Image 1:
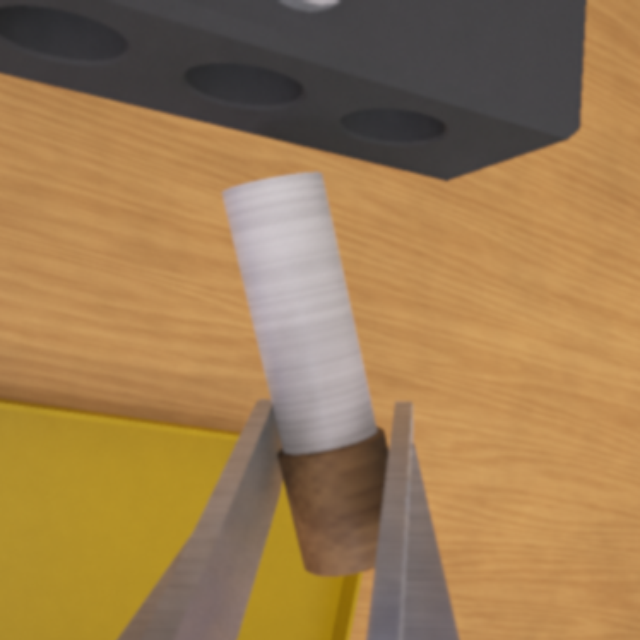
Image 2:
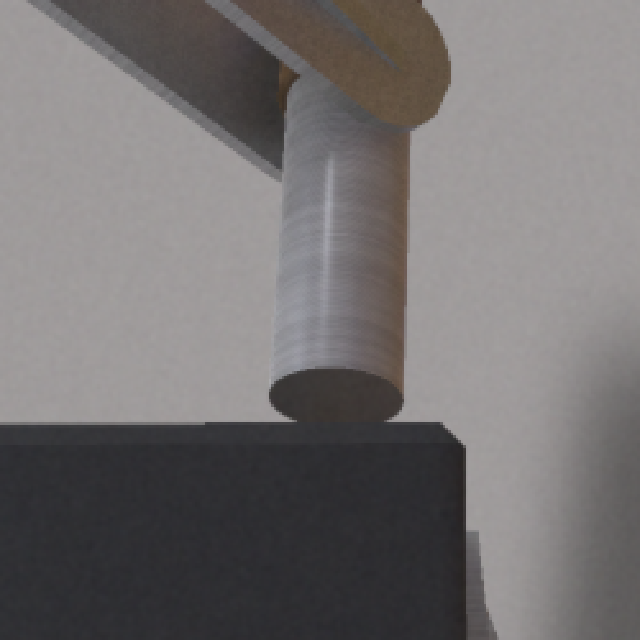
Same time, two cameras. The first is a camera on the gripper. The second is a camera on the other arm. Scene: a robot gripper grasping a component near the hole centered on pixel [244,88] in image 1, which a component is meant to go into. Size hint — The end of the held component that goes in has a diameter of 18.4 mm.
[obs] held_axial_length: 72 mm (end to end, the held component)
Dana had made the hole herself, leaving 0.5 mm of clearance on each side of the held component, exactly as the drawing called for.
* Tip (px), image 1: (272, 183)
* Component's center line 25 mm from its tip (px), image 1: (303, 319)
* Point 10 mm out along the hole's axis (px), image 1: (241, 147)
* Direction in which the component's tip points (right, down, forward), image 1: [-0.20, -0.96, -0.20]
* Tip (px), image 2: (336, 399)
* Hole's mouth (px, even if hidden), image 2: (261, 482)
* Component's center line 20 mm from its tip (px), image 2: (341, 272)
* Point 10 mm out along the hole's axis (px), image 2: (261, 405)
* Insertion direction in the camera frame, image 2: [0.01, 1.00, -0.03]
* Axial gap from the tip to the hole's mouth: 12.2 mm
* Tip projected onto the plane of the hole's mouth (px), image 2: (336, 489)
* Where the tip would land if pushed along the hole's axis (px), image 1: (275, 116)
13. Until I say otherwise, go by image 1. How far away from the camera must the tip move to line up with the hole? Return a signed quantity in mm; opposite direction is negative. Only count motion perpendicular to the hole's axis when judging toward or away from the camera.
-12.2
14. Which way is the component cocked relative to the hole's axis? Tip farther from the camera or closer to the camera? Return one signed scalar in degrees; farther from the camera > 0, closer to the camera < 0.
-8.6
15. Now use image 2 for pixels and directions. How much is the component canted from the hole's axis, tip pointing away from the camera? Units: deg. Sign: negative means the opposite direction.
-18.0
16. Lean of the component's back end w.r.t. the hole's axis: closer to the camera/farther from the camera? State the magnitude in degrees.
18.0 degrees farther
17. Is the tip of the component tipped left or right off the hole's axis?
Left
